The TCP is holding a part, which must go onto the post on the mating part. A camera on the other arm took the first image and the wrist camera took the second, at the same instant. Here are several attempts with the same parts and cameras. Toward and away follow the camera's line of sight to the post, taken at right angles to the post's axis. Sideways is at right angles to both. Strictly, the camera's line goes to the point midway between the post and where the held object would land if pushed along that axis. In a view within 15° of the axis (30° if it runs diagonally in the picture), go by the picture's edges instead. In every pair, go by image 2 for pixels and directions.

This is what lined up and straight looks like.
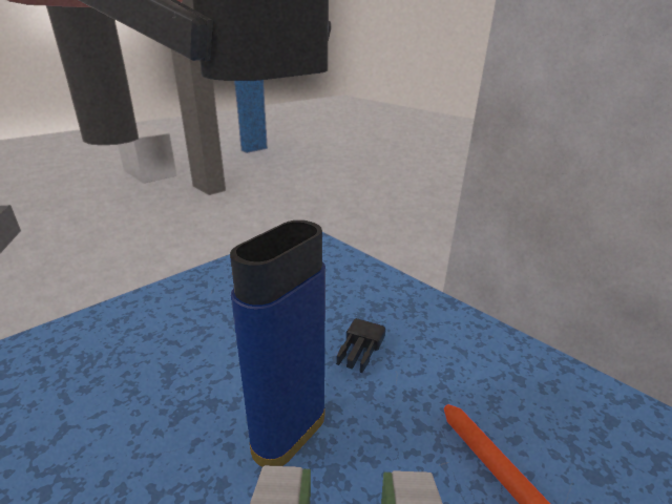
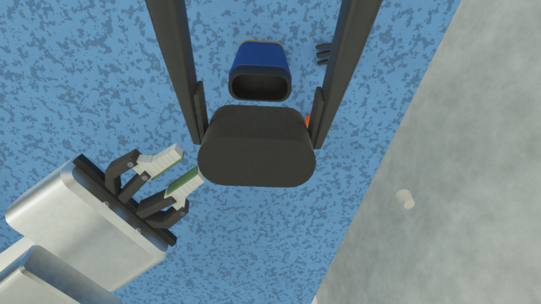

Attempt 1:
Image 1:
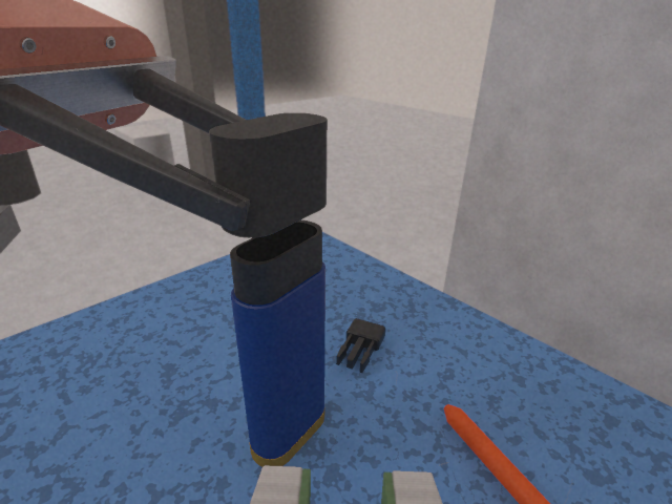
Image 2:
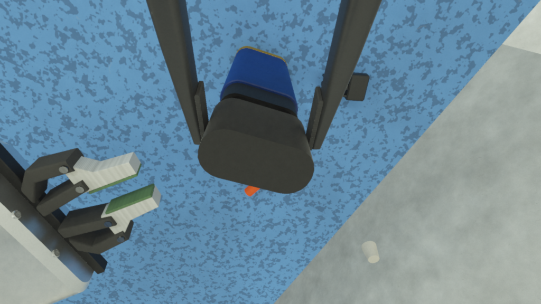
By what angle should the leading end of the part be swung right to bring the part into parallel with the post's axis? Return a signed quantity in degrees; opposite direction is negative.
0

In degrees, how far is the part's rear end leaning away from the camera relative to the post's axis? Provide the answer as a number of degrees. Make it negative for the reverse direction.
0
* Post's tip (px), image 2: [258, 117]
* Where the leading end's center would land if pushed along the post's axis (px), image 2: [258, 117]

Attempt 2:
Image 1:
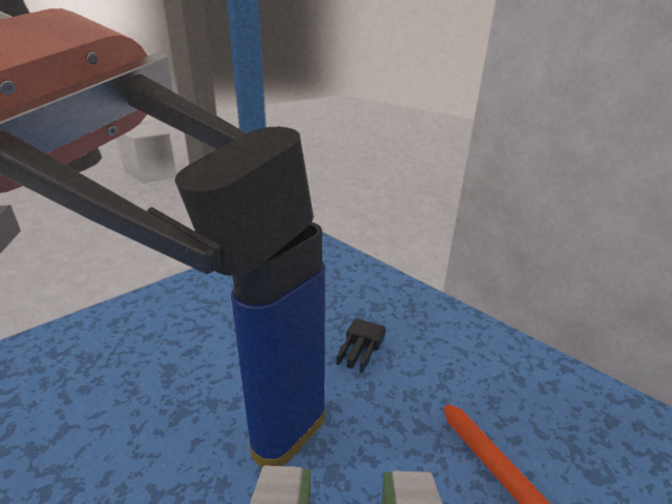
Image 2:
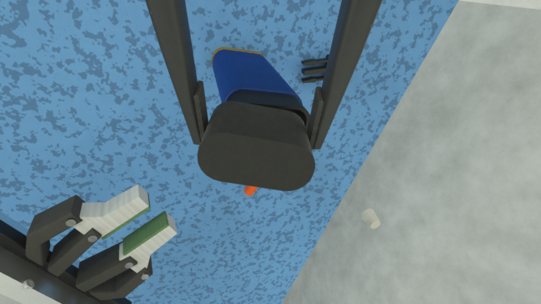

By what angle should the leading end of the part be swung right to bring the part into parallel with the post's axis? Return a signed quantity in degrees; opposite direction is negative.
-11

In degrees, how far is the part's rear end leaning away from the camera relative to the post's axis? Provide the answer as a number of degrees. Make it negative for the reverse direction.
-7
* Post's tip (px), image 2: [272, 122]
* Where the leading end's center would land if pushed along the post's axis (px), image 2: [256, 122]
